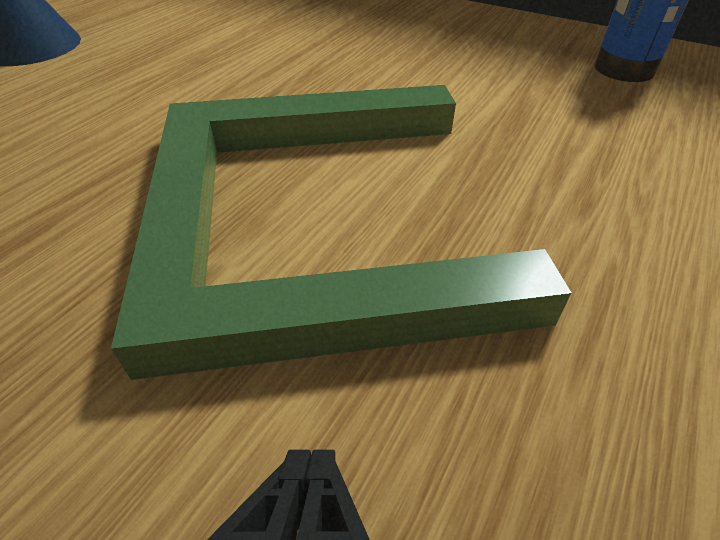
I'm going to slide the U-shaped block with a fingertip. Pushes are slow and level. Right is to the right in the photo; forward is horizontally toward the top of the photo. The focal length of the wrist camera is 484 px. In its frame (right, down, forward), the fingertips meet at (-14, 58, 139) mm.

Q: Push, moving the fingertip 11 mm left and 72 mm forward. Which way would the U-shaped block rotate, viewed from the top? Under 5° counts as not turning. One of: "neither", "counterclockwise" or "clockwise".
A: neither
